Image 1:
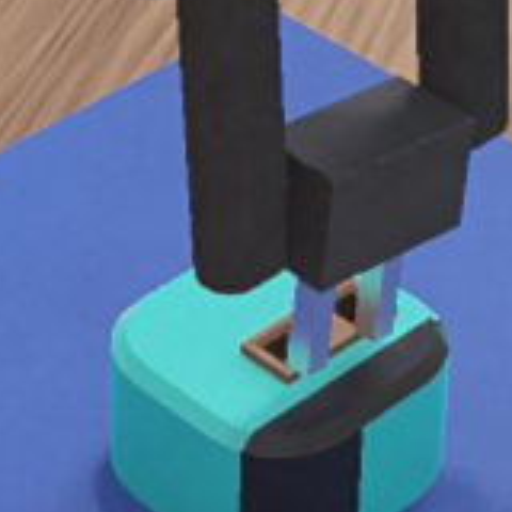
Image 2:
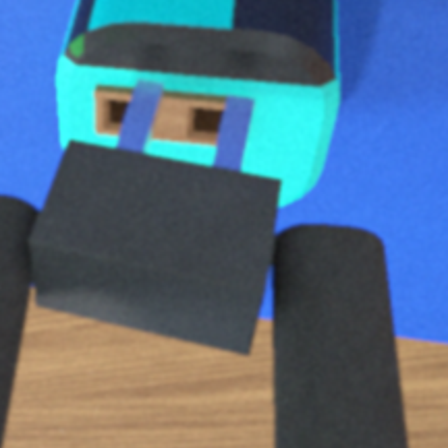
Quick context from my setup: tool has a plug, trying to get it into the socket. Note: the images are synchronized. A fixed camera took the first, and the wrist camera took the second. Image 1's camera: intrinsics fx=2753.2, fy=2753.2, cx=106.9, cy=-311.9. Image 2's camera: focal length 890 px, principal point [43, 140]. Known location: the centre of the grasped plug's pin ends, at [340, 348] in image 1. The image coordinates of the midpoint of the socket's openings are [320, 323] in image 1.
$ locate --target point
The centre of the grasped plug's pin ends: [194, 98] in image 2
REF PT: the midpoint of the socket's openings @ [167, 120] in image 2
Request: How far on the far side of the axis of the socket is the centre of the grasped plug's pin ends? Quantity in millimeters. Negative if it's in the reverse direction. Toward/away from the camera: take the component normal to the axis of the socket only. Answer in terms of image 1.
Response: -7.3

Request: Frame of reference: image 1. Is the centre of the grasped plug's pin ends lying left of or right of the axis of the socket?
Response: Right

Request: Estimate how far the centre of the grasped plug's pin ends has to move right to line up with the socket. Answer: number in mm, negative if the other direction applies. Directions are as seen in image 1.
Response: -2.7

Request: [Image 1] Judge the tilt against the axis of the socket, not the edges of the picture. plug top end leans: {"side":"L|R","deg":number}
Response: {"side":"R","deg":4}

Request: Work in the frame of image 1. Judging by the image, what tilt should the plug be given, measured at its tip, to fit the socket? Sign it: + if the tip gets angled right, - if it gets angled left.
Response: 4°

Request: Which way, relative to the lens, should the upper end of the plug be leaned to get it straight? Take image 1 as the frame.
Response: Toward the lens

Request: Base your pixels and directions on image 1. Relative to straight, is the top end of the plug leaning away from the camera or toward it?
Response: It leans 4 degrees away from the camera.

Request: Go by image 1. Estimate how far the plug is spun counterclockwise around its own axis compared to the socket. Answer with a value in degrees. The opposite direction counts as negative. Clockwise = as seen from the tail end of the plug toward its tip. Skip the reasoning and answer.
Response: -1

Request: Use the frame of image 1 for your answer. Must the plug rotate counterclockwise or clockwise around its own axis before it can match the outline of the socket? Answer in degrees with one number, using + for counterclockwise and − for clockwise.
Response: 1
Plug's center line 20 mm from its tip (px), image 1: [356, 214]
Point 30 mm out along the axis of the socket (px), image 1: [328, 131]
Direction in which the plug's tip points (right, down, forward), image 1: [-0.07, 0.92, 0.38]
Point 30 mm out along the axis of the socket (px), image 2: [139, 298]
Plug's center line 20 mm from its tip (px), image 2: [164, 212]
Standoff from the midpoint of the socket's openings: 2.2 mm
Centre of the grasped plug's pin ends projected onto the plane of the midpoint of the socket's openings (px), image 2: [196, 87]
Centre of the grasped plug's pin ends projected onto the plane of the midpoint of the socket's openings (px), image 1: [339, 362]

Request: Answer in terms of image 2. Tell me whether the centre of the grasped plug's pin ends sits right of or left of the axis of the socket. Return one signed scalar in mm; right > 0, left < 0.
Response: 3.3
